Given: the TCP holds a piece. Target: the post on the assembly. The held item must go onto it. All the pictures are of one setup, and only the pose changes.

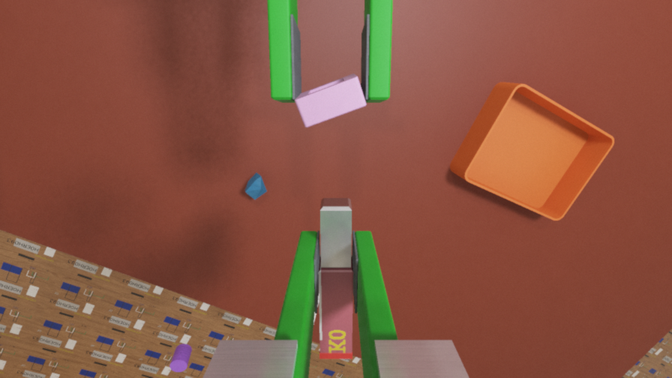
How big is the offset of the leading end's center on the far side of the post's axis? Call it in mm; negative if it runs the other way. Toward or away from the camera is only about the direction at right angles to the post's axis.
-1.6
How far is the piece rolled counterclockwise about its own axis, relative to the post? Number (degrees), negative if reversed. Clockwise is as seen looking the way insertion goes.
0
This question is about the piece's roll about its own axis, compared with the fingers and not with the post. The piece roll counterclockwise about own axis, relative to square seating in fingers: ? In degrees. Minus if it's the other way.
1
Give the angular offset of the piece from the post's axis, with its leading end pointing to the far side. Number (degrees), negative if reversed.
3
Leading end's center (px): (335, 112)
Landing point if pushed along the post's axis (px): (335, 203)

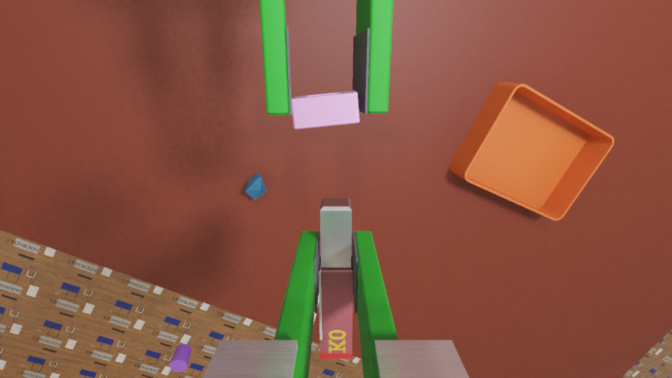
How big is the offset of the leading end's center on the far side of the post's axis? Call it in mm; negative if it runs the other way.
-3.9
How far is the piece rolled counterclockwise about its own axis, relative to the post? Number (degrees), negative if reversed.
0
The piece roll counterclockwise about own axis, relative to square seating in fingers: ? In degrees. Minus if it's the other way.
-8
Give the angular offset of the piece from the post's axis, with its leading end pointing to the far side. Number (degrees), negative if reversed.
0
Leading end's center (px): (327, 122)
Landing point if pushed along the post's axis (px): (328, 205)

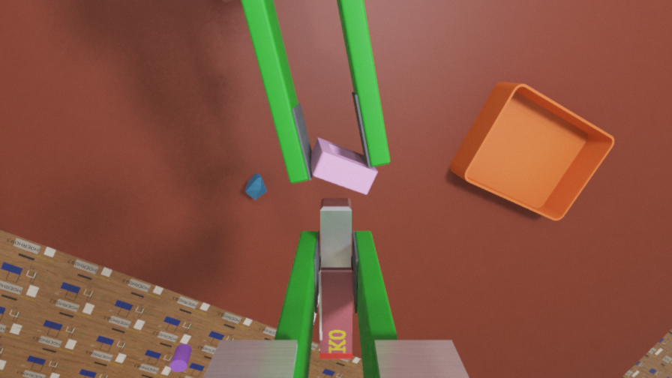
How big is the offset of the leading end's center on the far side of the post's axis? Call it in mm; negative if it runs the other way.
0.0
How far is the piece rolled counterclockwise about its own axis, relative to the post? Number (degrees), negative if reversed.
8
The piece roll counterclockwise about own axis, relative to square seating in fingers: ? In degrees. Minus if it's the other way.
8
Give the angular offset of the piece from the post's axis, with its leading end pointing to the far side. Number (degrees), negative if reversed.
0
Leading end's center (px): (336, 176)
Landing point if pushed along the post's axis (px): (336, 202)

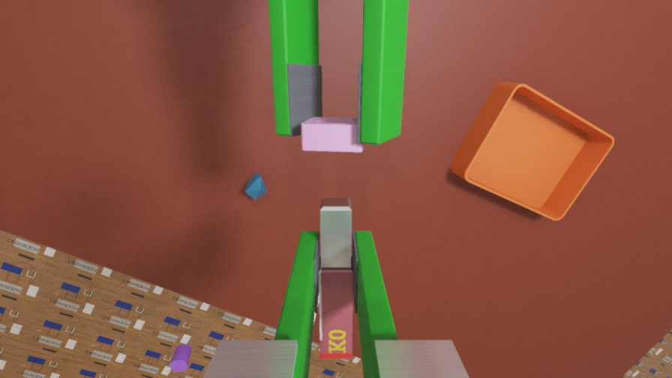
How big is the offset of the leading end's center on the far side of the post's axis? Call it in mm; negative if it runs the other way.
1.8
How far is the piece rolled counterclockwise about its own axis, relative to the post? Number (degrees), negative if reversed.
-8
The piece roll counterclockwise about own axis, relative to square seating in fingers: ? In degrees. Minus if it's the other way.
20
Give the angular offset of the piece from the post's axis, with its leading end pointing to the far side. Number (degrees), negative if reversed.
0
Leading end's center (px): (335, 146)
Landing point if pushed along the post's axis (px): (335, 200)

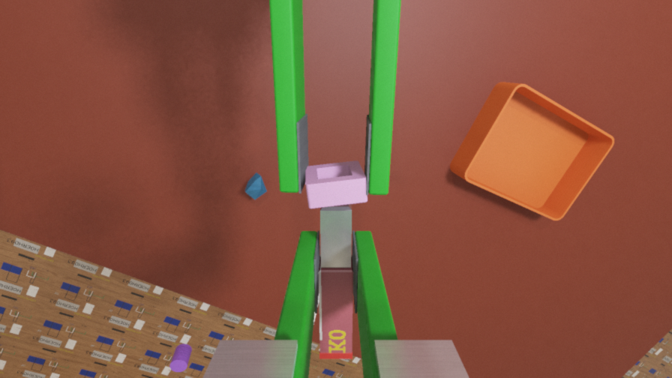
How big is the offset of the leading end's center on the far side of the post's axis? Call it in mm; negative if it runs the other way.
-0.3
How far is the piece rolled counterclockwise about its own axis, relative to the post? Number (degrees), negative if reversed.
4
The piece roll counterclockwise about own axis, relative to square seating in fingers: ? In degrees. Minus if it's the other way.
7
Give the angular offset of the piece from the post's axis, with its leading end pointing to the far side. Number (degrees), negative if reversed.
3
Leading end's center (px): (336, 194)
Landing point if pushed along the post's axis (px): (336, 202)

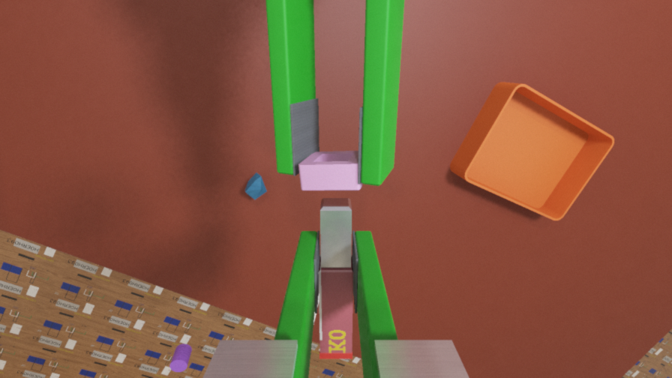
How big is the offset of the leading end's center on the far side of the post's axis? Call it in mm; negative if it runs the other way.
-1.8
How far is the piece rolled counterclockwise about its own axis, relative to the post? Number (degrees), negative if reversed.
-12
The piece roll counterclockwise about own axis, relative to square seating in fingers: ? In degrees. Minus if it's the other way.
9
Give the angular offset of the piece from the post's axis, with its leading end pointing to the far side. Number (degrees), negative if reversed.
0
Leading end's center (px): (336, 181)
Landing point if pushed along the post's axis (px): (336, 203)

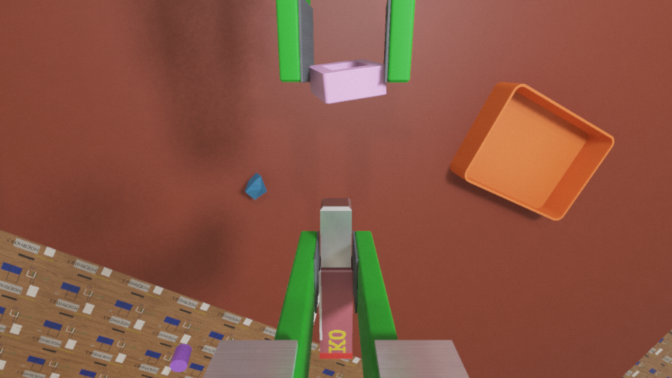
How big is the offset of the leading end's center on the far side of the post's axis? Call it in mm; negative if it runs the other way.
0.0
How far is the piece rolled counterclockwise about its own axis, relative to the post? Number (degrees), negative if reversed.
17
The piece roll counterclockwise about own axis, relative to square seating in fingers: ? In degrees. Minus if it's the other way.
23
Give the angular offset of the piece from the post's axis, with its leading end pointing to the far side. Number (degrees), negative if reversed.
10
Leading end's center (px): (346, 93)
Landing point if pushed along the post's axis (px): (345, 202)

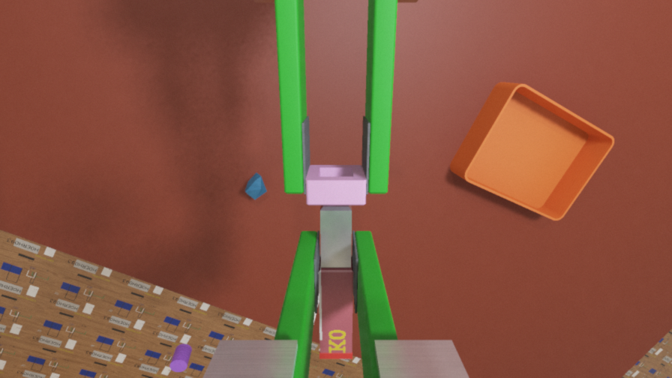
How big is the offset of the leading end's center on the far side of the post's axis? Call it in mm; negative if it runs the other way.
0.0
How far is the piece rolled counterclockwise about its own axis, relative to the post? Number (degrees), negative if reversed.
0
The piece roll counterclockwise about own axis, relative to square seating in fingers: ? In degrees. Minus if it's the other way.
0
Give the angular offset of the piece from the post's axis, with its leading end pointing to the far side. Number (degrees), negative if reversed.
0
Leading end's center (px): (335, 195)
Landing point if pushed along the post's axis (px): (335, 202)
